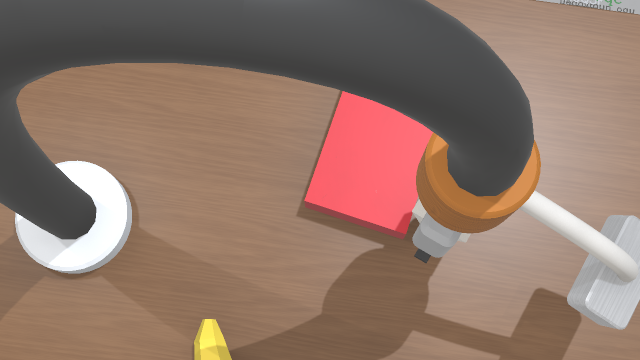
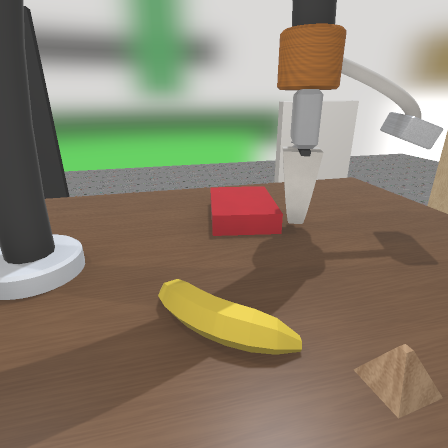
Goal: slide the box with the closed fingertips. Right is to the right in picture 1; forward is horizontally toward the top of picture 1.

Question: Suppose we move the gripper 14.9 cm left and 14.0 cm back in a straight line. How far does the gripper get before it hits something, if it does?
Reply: About 1.6 cm
